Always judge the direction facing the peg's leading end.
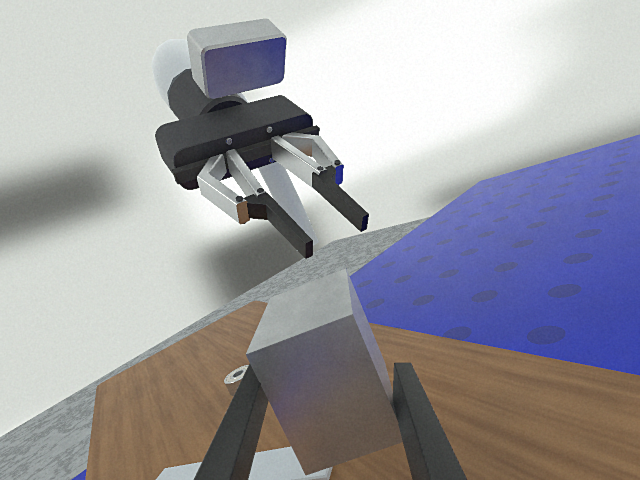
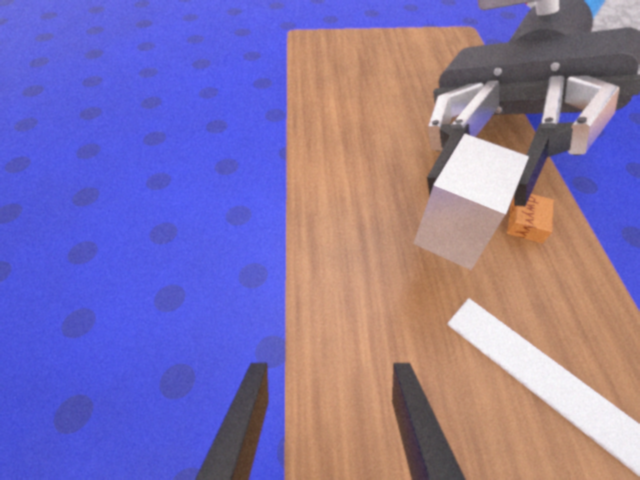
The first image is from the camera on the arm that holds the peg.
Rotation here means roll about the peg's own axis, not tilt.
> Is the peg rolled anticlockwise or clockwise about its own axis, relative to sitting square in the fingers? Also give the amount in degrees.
Clockwise, 22°

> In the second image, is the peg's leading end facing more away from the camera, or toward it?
Toward

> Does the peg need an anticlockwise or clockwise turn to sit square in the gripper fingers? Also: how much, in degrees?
Anticlockwise, 22°
